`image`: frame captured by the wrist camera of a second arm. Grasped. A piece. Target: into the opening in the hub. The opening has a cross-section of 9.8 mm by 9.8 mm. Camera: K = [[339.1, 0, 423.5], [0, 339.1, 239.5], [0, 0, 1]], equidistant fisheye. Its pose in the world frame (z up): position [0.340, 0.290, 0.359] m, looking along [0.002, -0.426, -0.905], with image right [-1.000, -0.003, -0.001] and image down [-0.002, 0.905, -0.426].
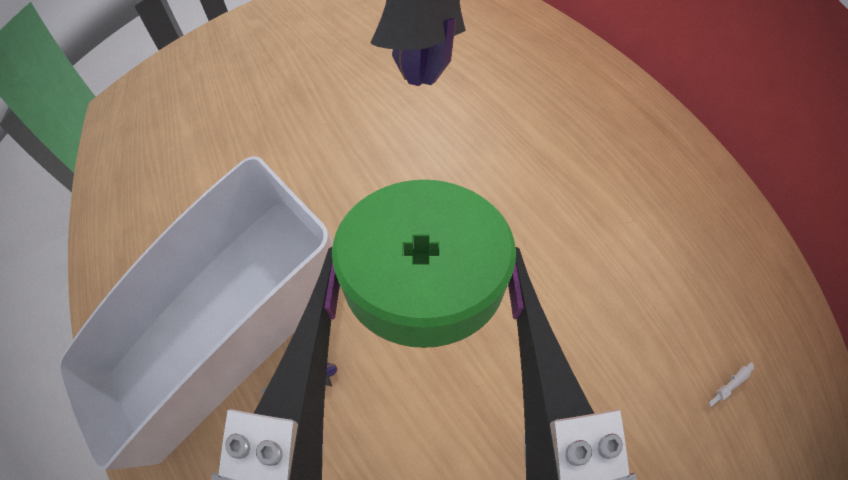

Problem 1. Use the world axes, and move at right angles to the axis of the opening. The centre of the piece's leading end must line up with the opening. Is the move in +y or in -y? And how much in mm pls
-y, 2.8 mm
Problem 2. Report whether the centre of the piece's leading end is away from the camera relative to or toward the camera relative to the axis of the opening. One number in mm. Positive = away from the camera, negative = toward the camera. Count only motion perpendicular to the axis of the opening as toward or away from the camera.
-2.9
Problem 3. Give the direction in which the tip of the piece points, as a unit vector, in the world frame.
[0.07, 0.30, -0.95]
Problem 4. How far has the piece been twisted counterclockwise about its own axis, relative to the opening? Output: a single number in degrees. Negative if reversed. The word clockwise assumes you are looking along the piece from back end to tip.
-25
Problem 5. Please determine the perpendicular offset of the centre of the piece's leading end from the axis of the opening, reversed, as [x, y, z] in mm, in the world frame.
[0.2, -2.8, -0.7]
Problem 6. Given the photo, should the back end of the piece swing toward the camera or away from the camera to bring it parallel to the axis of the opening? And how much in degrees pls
Toward, 4°
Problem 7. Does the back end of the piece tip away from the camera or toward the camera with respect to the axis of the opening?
Away
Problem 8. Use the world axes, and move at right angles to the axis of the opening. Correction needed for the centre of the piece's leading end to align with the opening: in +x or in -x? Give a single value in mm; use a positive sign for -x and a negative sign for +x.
-0.2
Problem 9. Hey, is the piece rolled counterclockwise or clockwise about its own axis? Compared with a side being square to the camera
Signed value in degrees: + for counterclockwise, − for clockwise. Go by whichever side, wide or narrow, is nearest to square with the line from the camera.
-24
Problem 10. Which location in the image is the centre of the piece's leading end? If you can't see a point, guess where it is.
(419, 80)
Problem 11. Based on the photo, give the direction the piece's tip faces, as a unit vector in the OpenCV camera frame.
[-0.07, 0.68, 0.73]
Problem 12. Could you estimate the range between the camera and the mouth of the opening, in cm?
9.3 cm
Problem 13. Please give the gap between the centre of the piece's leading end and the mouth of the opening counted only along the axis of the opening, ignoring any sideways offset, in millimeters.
49.9 mm
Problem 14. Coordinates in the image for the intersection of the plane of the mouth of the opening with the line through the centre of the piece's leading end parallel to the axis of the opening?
(421, 257)
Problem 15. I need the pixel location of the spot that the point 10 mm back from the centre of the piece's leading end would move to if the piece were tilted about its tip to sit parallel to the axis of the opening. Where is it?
(419, 24)
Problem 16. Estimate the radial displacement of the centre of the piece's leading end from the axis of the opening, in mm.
2.9 mm
